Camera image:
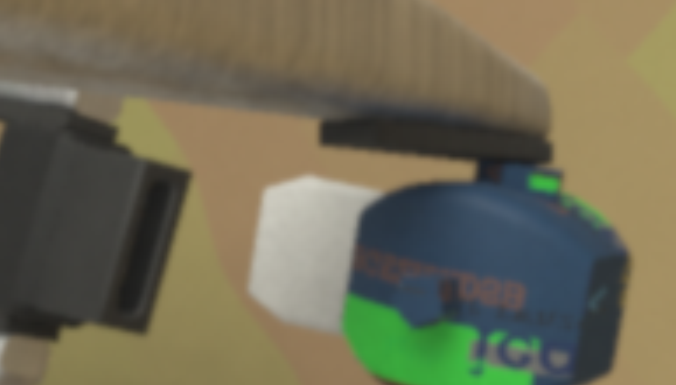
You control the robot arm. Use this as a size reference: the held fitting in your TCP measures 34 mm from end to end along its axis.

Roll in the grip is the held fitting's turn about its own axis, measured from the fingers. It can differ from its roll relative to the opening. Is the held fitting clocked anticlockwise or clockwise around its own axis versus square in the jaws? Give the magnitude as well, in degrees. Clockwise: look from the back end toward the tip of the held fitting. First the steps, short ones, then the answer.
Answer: Across its tip, its midline runs from x=252, y=293 to x=269, y=189
Square in the fingers, that would run from x=250, y=293 to x=271, y=189
So it's rolled about 4° anticlockwise
So: anticlockwise, 4°
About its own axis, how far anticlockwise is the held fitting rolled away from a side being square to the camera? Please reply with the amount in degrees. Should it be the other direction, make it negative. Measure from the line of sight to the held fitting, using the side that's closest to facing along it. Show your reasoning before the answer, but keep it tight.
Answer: Across its tip, its midline runs from x=252, y=293 to x=269, y=189
Square to the camera, that would run from x=248, y=293 to x=273, y=189
So it's rolled about 9° anticlockwise
So: 9
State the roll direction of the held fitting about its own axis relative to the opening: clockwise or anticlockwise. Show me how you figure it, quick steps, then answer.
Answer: Across its tip, its midline runs from x=252, y=293 to x=269, y=189
Matched to the opening, that would run from x=246, y=293 to x=274, y=190
So it's rolled about 11° anticlockwise
So: anticlockwise
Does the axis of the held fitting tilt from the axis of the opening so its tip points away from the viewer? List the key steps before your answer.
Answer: If it were straight, the held fitting would be seen about 33° from end-on
It's seen about 60° from end-on
Its back end leans 60 - 33 = 27° away from the viewer, so its tip points toward the viewer
So: no
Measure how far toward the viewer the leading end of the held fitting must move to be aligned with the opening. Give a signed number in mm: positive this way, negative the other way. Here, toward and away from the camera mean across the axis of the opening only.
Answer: -1.7
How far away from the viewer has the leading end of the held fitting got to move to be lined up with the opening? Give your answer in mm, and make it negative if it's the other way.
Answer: 1.7
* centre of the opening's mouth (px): x=146, y=247
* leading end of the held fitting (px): x=260, y=241
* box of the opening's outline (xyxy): [115, 177, 176, 316]
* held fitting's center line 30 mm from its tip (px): x=558, y=308
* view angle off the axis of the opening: 30°
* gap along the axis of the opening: 21.8 mm
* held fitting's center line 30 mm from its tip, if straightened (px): x=463, y=285
